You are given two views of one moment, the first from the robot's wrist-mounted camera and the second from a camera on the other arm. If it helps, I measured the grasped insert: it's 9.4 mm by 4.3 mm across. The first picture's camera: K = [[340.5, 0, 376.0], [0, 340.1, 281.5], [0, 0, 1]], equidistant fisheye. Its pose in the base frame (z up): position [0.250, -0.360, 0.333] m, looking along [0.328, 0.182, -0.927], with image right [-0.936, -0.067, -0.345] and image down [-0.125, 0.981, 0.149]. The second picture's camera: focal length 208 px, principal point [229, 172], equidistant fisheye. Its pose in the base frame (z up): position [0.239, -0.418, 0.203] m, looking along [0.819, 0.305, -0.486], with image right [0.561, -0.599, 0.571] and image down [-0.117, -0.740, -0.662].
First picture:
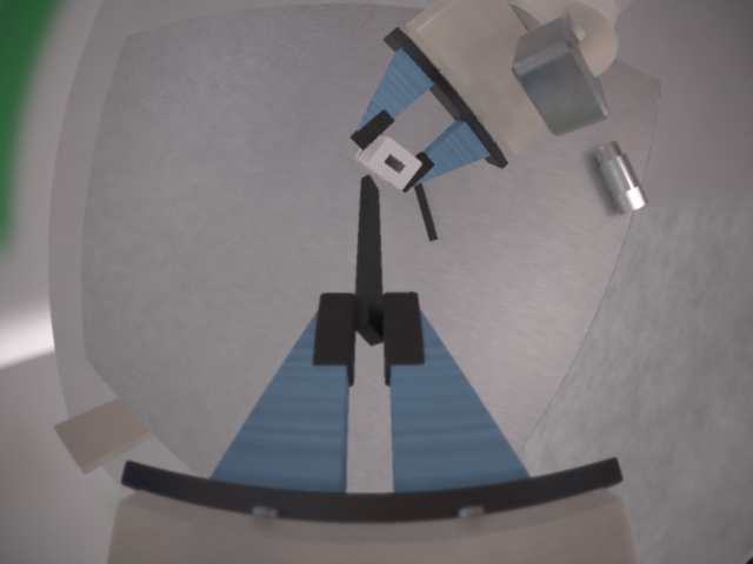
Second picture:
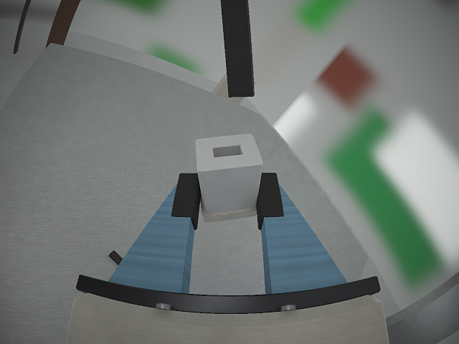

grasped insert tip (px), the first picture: [370, 184]
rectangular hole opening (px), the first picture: [395, 164]
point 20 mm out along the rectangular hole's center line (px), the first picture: [406, 170]
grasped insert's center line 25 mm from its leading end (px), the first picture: [369, 212]
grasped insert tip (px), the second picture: [241, 96]
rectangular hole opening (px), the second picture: [227, 150]
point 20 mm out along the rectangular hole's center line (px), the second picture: [226, 102]
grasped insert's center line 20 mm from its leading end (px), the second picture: [238, 45]
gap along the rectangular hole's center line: 14.4 mm
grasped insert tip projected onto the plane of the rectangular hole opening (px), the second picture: [240, 126]
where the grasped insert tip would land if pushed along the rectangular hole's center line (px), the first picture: [365, 178]

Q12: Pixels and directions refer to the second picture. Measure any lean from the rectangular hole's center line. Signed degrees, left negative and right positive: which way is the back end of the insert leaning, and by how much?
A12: -4°

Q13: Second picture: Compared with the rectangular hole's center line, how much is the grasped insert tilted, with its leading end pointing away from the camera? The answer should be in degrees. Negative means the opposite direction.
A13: -18

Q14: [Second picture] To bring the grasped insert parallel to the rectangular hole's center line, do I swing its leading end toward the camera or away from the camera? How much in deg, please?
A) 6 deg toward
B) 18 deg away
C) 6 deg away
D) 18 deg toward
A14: B

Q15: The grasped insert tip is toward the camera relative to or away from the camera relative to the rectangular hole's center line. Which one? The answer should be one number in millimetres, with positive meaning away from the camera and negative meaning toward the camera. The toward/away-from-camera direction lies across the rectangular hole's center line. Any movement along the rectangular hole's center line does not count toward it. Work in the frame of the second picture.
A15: 15.9

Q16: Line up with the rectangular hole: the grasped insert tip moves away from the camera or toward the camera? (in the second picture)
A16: toward

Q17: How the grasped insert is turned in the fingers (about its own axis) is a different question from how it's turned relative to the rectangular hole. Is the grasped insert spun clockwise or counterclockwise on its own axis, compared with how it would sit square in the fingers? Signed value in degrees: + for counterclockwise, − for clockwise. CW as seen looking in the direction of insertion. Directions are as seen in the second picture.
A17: 28

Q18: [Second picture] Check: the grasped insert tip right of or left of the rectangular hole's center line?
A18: right

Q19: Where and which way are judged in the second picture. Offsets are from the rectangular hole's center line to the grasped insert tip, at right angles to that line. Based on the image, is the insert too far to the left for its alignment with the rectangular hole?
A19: No

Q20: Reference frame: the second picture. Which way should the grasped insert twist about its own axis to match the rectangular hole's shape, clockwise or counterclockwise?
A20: counterclockwise

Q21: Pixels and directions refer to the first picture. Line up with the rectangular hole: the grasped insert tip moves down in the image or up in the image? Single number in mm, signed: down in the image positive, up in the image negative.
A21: -6.9

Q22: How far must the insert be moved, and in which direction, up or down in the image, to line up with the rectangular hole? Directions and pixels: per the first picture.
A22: 6.9 mm up

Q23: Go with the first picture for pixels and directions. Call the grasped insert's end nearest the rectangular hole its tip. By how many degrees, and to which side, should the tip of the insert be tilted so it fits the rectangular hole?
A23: 10° to the left

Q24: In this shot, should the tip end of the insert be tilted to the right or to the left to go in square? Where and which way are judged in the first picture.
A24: It should be tilted to the left.
